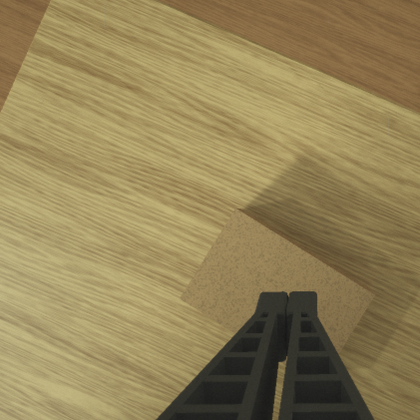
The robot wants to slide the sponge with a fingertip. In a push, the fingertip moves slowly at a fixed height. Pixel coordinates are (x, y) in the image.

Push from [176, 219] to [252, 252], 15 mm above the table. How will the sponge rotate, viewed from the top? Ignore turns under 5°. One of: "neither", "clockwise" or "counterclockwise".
clockwise
